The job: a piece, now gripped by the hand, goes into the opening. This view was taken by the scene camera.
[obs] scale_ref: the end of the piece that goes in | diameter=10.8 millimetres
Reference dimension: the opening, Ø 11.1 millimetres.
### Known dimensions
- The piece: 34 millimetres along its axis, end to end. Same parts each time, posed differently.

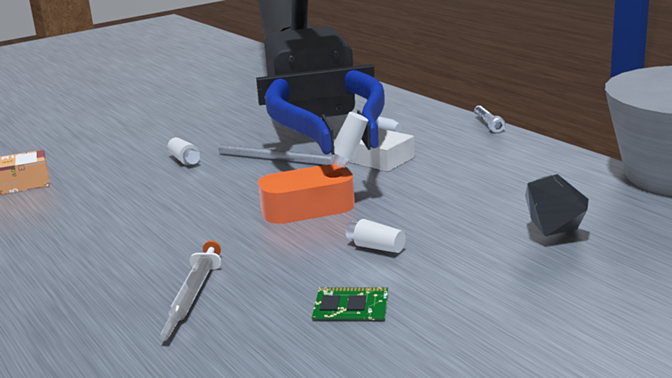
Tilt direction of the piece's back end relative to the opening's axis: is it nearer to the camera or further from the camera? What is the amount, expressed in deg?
further, 6°

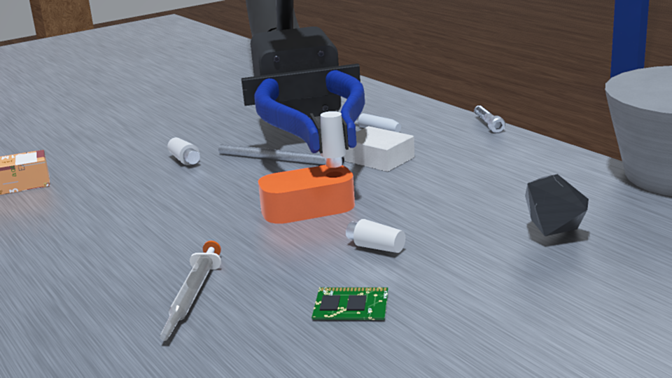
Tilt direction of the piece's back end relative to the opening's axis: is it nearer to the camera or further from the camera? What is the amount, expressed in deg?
further, 2°

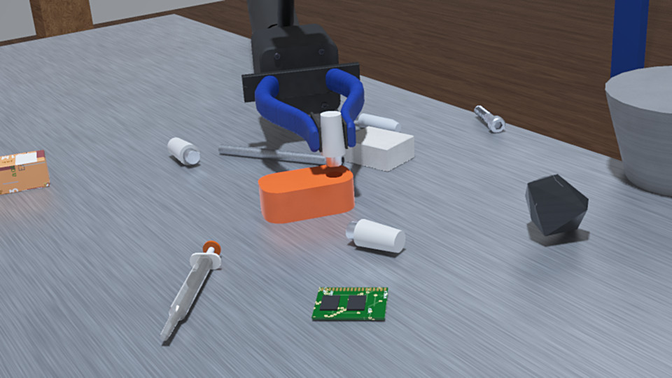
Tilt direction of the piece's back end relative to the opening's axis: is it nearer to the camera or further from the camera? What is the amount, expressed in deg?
further, 3°

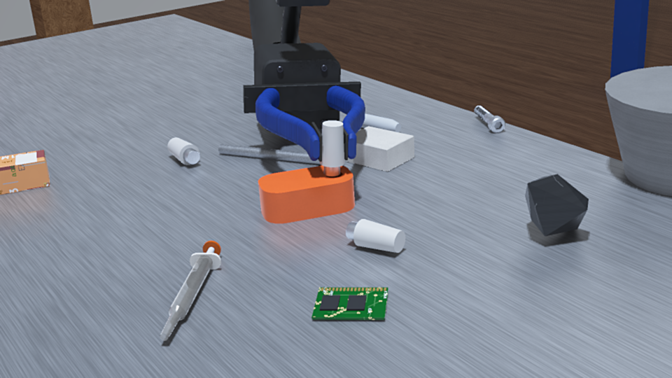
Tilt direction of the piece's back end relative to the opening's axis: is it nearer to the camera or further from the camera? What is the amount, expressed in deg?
further, 2°

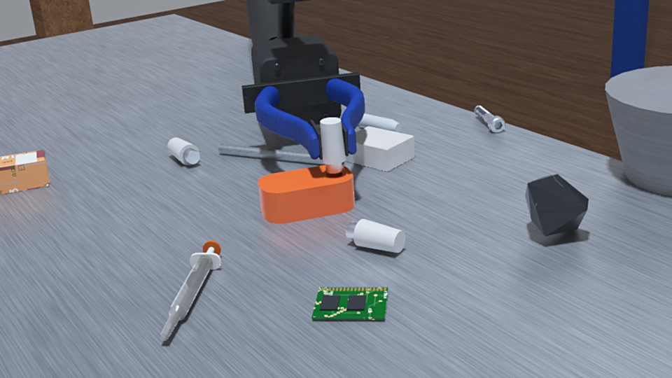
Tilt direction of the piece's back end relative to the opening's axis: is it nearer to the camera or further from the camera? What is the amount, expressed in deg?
0°

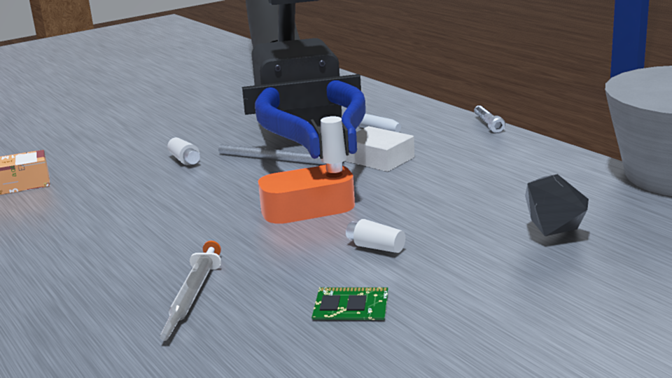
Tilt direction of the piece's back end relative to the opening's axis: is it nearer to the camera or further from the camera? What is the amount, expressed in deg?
further, 1°

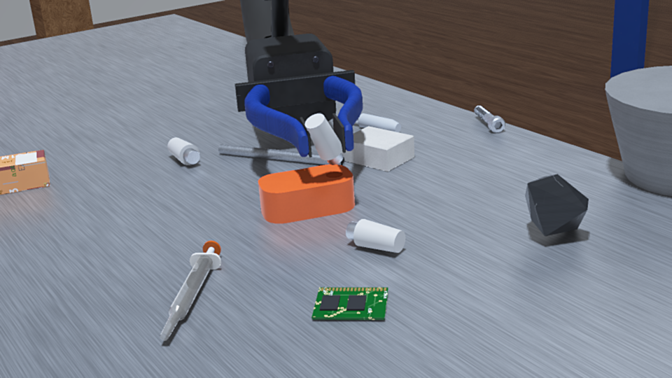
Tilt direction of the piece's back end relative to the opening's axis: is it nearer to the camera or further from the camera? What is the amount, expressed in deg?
nearer, 19°
